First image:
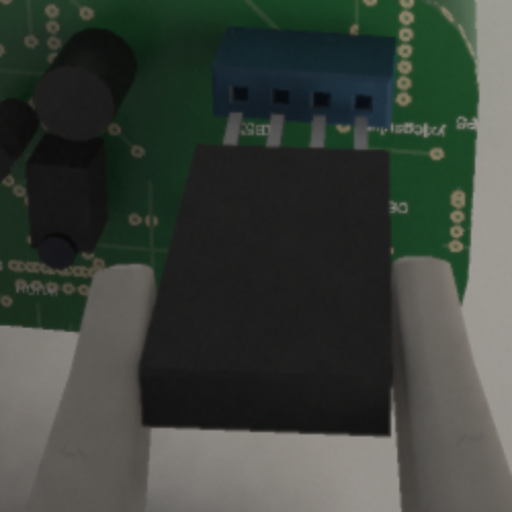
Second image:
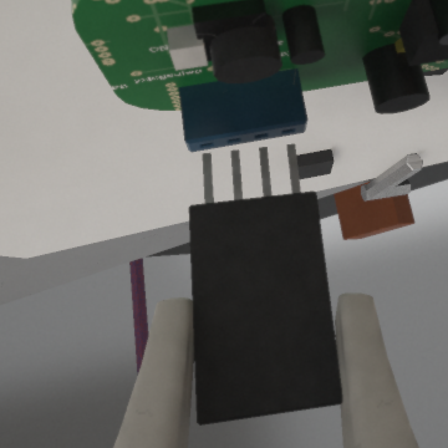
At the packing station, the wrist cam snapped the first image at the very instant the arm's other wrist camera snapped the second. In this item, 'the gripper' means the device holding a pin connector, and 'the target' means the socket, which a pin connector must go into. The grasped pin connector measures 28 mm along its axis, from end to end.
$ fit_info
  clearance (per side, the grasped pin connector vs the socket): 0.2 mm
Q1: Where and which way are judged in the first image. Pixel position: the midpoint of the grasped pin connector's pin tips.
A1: [298, 120]
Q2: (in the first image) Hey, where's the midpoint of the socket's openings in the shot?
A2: [300, 99]
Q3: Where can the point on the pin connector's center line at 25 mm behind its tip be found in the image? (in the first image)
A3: [269, 361]
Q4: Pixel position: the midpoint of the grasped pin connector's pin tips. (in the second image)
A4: [249, 149]
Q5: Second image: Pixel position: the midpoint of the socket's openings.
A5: [247, 138]
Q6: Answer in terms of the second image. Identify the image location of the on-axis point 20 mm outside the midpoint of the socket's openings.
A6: [274, 308]
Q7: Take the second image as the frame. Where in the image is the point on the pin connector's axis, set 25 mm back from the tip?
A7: [268, 378]
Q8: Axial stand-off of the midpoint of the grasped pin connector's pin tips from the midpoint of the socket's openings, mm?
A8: 1.7 mm
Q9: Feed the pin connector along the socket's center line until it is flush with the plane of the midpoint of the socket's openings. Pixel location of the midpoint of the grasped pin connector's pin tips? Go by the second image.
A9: [247, 136]
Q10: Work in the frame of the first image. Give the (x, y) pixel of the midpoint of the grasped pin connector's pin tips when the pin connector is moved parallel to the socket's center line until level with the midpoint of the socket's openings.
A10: [301, 109]
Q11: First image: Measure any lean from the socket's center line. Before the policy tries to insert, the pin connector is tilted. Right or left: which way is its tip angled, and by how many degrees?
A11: Left, 4.3 degrees
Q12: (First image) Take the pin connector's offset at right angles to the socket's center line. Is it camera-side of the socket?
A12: No.
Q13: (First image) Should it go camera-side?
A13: Yes.
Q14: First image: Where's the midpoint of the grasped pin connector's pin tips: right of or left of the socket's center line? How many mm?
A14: Right, 0.3 mm
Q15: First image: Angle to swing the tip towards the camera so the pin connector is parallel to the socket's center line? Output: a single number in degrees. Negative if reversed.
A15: -1.3
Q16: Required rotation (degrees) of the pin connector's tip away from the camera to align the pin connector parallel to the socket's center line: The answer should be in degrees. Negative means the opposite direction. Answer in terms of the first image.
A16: +1.3
